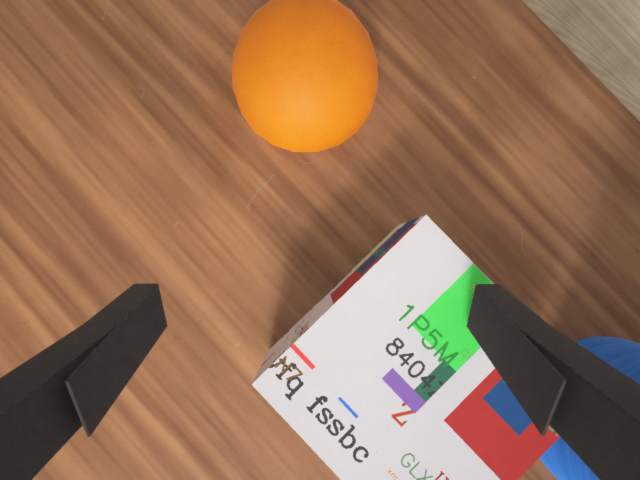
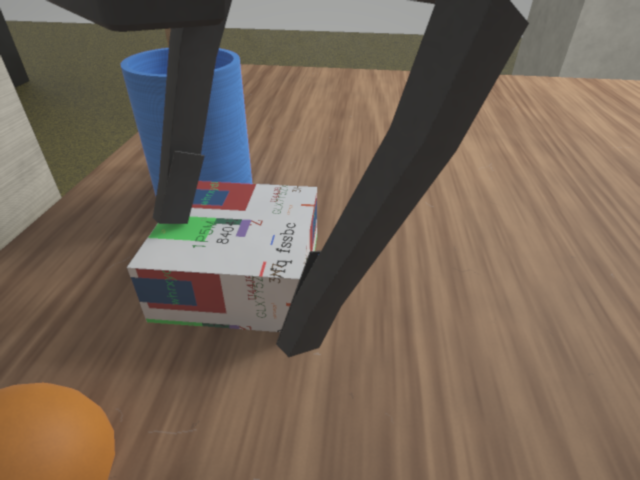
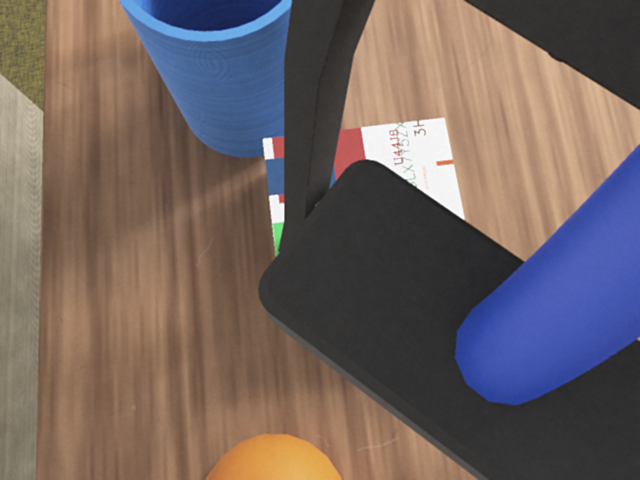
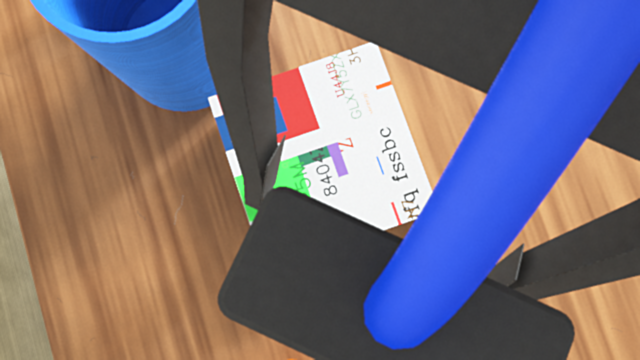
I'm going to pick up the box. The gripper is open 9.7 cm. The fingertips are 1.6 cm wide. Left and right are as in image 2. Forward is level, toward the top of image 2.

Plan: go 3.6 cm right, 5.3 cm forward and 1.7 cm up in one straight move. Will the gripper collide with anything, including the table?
No
